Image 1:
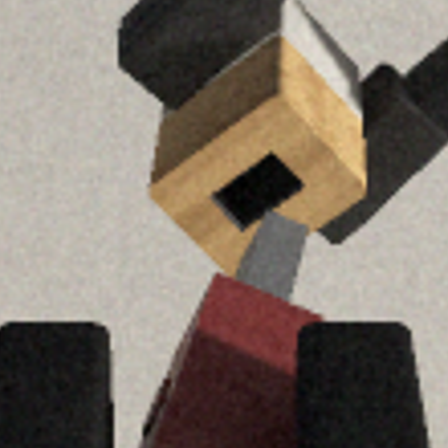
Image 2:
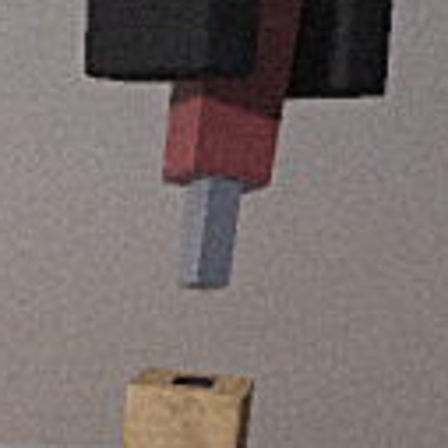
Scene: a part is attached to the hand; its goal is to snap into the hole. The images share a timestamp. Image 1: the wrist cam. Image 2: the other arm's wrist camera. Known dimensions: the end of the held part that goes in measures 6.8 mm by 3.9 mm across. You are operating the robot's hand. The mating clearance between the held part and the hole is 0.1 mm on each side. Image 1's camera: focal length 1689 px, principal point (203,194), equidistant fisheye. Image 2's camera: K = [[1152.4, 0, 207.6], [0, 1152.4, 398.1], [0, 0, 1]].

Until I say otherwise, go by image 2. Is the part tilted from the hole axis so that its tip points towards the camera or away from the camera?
Towards

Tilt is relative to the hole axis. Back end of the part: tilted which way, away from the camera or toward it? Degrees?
Away from the camera, 10.8°

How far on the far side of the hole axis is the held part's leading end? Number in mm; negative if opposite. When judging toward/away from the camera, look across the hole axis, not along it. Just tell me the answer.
-2.2

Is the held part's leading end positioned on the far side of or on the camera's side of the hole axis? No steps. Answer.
Camera's side

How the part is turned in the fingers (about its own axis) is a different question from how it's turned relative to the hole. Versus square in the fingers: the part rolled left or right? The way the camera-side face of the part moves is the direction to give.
Left

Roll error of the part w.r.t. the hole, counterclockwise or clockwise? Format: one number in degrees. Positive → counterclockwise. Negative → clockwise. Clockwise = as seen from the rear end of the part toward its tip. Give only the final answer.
27.9
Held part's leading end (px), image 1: (274,244)
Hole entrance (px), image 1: (257,191)
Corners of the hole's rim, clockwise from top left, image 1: (213,197), (272,155), (300,186), (242,227)
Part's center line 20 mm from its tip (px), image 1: (228,402)
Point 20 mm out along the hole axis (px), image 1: (250,314)
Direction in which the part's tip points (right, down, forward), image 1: [0.21, -0.59, 0.78]
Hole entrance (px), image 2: (194,381)
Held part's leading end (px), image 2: (200,286)
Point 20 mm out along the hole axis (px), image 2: (211,209)
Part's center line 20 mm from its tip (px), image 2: (223,114)
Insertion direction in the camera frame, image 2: [-0.10, 0.98, 0.15]
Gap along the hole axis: 11.2 mm
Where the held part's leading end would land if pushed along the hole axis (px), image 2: (191,383)
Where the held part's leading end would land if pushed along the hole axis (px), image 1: (276,179)

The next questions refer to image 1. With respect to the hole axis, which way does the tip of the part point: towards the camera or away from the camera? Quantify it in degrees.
Towards, 6.8 deg
